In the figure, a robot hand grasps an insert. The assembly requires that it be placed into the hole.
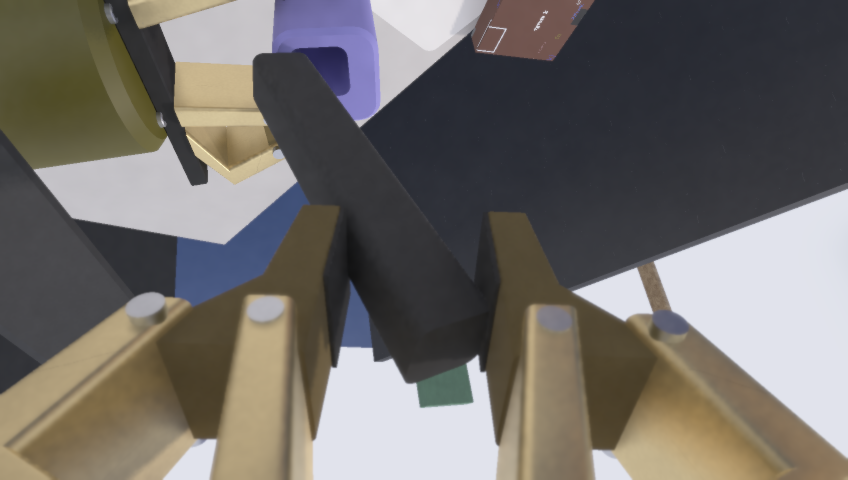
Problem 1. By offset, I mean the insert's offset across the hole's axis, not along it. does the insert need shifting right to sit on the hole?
yes

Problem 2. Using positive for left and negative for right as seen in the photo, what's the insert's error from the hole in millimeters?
+11 mm

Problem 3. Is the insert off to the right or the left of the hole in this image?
The left

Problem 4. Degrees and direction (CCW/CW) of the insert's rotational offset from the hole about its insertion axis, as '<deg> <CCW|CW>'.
12 CW

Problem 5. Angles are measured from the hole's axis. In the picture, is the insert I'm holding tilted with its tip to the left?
Yes

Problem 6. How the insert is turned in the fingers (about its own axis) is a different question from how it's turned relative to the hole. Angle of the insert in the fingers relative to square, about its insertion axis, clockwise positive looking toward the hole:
+11°

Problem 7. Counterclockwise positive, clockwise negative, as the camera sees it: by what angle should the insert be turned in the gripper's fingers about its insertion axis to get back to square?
11°

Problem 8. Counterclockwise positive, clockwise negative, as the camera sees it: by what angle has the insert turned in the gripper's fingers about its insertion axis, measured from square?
-11°

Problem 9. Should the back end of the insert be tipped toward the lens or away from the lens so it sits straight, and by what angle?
Away from the lens, 7°

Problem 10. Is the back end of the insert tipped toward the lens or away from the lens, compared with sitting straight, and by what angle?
Toward the lens, 7°

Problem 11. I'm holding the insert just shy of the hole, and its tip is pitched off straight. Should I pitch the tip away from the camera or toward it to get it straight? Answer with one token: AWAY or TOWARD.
TOWARD
